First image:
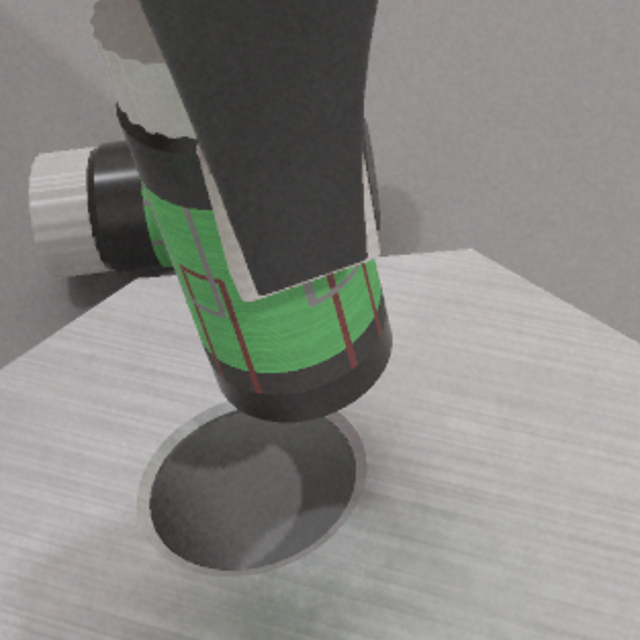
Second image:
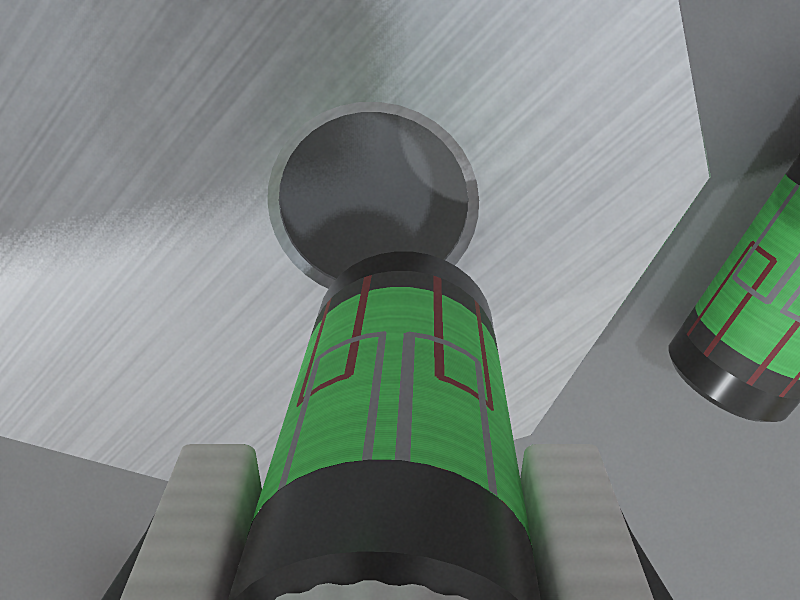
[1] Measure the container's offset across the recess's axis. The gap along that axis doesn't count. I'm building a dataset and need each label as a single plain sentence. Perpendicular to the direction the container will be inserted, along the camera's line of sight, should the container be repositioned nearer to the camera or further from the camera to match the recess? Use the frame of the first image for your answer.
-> It should be repositioned nearer to the camera.
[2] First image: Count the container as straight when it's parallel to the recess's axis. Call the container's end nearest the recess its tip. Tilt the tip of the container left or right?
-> Left
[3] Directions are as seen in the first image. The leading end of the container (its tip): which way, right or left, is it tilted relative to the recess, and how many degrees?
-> Right, 2°
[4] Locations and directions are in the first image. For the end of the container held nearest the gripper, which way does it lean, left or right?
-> left
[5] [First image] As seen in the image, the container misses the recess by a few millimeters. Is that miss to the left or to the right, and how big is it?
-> To the right, 13.5 mm
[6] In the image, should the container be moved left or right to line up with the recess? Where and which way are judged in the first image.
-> Left
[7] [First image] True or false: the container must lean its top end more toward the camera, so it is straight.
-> False
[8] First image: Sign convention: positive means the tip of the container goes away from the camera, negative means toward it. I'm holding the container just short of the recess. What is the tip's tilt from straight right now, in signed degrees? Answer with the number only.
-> 2
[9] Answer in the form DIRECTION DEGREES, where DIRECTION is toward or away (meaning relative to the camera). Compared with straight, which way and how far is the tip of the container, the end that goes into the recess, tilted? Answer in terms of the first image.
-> away 2
